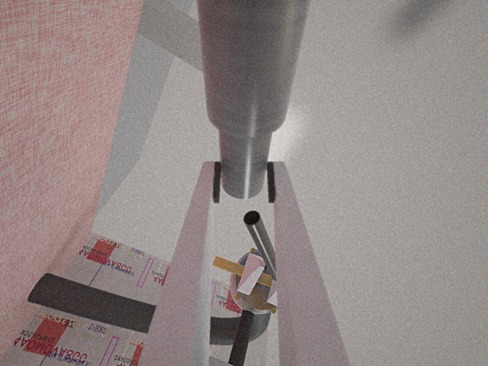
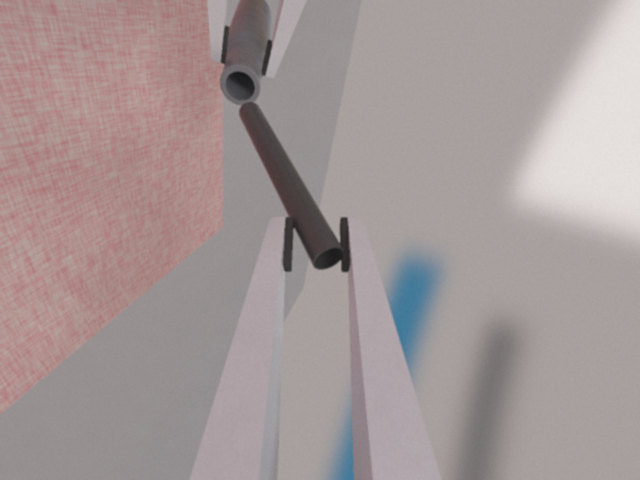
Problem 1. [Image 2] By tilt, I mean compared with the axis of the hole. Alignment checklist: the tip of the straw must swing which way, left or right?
right
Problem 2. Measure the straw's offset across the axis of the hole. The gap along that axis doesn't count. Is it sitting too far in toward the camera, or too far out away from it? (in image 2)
Too far in toward the camera
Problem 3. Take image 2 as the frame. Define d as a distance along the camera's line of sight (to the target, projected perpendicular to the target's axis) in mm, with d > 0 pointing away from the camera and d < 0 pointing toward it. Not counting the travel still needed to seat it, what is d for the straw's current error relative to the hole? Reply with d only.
-2
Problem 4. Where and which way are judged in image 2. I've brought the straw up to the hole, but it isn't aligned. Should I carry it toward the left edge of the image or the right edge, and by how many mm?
The left edge, 5 mm
